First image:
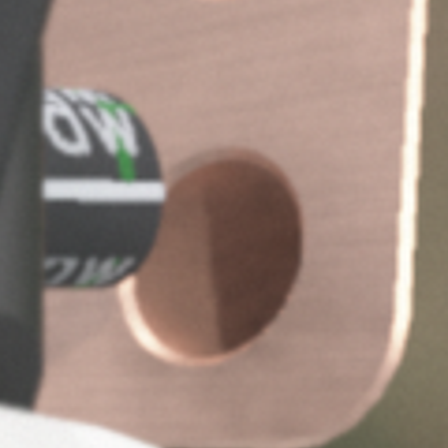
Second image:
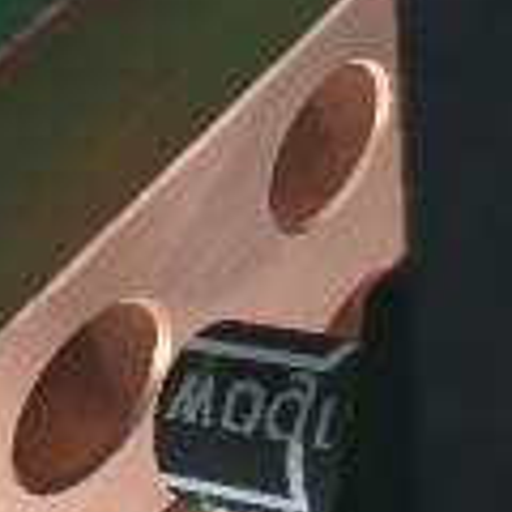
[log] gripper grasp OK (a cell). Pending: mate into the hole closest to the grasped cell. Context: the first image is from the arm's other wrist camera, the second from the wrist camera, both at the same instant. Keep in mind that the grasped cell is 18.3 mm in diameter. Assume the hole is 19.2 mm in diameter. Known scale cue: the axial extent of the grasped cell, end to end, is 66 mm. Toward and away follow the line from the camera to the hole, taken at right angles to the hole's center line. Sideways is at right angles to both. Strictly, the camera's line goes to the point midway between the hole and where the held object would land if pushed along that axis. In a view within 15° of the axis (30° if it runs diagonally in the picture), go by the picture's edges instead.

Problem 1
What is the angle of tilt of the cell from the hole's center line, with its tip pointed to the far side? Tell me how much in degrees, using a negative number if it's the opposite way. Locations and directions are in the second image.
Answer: 15

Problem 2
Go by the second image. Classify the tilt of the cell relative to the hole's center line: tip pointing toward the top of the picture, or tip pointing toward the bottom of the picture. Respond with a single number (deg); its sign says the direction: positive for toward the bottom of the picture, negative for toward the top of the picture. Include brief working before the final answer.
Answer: Tip at (215, 412)
10 mm back along its center line: (298, 427)
If it were straight, that would be at (298, 459)
The difference has a component of 27.2 px toward the top of the picture
At about 10.79 px/mm, that's 27.2 / 10.79 = 2.5 mm
Its tail end leans asin(2.5 / 10) = 14° that way, so its tip points toward the bottom of the picture
Final answer: 14

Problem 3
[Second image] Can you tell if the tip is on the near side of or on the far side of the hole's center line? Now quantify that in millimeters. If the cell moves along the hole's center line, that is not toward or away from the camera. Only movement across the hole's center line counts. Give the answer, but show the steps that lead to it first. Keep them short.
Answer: The second image: tip at (215, 412), hole at (95, 396)
The first image: tip at (98, 188), hole at (207, 253)
Let g be the gap along the axis, d the offset away from the second image's camera, and s the offset downward in the second image
s ≈ -4.3 mm
In the second image it looks 10.4 mm out along the axis: 0.87 g + 0.49 d + 0.01 s = 10.4
In the first image it looks -0.5 mm across the axis (down is positive): -0.68 d - 0.73 s = -0.5
Solving: g = 9.0 mm, d = 5.4 mm
Final answer: far side, 5.4 mm
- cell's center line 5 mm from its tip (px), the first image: (56, 187)
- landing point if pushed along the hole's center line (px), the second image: (144, 371)
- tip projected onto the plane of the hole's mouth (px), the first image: (160, 221)
